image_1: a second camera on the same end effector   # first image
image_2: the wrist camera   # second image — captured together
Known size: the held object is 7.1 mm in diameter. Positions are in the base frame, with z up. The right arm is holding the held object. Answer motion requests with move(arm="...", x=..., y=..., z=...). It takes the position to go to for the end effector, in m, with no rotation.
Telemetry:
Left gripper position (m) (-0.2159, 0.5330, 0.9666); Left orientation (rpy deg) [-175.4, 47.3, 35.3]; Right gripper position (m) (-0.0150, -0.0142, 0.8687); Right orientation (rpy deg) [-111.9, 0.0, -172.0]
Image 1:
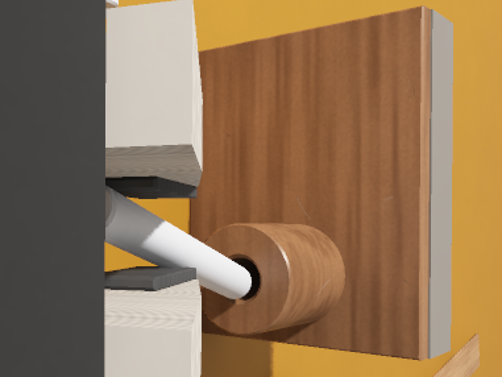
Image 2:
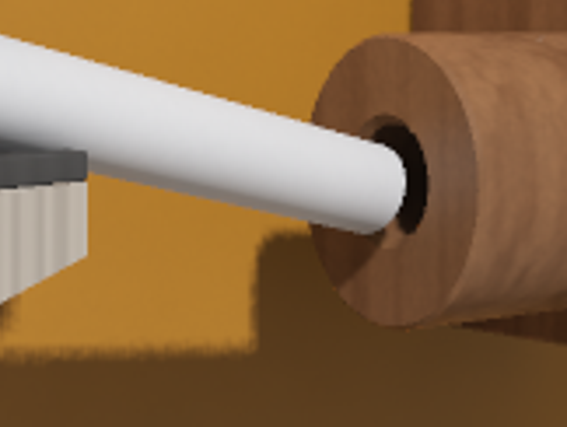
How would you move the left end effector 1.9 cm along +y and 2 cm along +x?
move(arm="left", x=-0.1959, y=0.5520, z=0.9666)
